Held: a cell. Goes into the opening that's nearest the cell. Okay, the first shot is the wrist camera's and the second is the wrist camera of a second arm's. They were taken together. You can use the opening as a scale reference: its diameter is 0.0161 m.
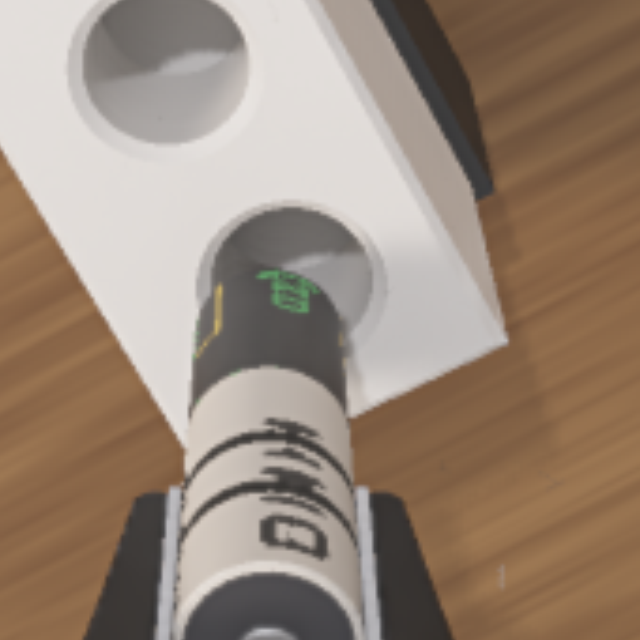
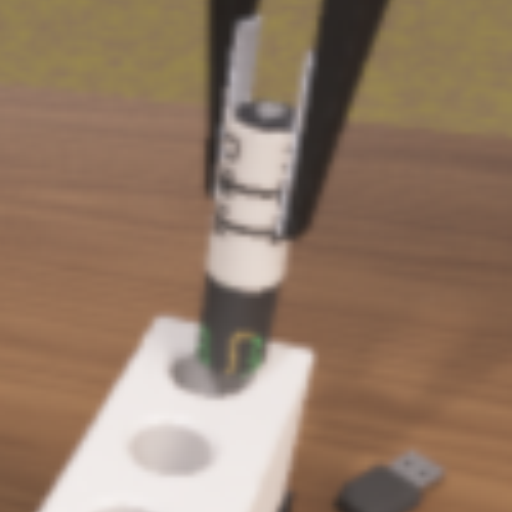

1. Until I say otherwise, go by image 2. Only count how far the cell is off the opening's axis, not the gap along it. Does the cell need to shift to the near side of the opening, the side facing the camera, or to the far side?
near
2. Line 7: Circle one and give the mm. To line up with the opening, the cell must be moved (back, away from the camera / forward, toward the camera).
Forward, toward the camera, 1.0 mm
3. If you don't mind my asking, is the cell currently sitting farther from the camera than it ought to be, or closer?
farther
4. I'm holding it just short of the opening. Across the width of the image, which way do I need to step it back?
To the left.
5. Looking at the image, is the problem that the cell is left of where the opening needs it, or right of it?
It's right of it.
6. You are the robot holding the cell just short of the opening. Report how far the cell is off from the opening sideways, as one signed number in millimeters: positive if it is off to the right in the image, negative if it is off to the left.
+3.7 mm
